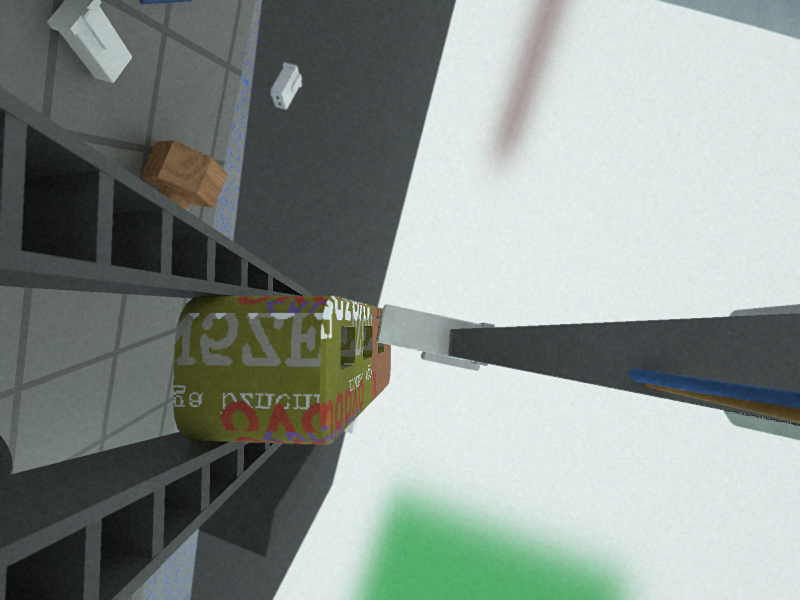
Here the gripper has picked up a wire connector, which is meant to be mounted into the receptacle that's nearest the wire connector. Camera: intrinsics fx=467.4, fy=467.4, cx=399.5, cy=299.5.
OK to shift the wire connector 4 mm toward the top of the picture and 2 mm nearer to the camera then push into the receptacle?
Not yet. That move goes the wrong way. Tilt the wire connector's back end 11.5° toward the top of the picture and 9.4° nearer to the camera, pivoting on its leading end. Roll it 3.3° anticlockwise, as seen from its back end. Move the wire connector 4 mm toward the bottom of the picture and 2 mm nearer to the camera. Then guide it straight in.

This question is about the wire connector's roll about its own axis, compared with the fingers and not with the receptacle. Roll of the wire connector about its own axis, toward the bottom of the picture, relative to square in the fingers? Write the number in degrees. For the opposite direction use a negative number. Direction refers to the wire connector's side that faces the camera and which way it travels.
0.0
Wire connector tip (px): [379, 323]
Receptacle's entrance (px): [348, 346]
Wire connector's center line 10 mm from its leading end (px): [433, 334]
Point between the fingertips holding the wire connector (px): [443, 342]
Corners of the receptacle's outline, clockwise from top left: [340, 326], [355, 326], [354, 364], [340, 370]
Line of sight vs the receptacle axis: 78.0°
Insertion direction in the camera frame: [-0.99, 0.00, 0.10]
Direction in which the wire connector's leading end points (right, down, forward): [-0.98, -0.21, -0.05]
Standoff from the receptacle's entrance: 5 mm
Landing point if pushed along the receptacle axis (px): [351, 323]
